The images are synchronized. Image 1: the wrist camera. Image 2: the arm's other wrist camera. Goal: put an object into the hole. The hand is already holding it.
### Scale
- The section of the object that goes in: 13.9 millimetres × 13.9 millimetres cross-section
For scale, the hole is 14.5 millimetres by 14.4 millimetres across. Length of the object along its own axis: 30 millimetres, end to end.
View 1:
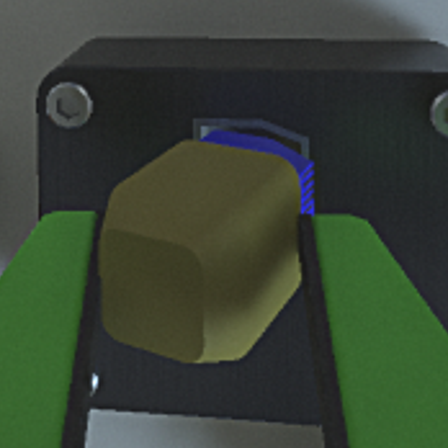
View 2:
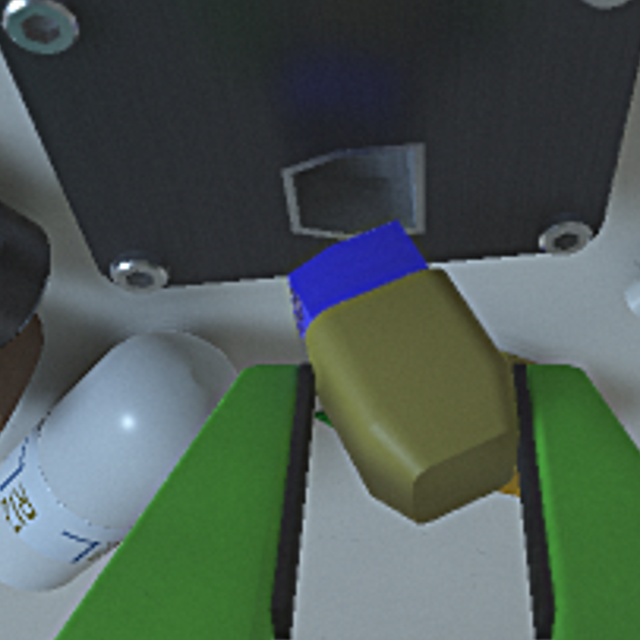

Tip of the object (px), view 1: (263, 187)
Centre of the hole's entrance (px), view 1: (251, 176)
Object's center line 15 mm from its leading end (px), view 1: (213, 234)
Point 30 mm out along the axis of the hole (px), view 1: (238, 268)
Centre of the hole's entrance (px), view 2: (356, 196)
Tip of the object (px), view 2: (345, 279)
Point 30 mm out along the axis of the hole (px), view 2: (376, 414)
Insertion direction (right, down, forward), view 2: [-0.10, -0.86, 0.49]
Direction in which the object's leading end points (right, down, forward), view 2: [-0.45, -0.74, 0.49]
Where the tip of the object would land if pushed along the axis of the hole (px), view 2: (339, 209)
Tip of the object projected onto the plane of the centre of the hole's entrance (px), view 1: (266, 162)
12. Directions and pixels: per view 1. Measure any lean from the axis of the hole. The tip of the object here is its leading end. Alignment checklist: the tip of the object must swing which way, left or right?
left
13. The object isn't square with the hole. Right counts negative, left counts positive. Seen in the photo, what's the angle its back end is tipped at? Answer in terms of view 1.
20.6°
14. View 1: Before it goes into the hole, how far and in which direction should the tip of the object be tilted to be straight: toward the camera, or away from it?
6.1° away from the camera
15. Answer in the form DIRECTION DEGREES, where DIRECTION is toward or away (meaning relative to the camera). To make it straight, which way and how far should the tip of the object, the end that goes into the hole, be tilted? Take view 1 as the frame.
away 6.1
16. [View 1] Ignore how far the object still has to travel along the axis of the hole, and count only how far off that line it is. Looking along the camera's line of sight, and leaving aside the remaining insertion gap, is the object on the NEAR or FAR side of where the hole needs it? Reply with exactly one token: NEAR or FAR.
NEAR
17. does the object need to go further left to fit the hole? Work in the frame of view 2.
no
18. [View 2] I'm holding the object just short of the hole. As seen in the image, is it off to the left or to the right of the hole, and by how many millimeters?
To the left, 2 mm
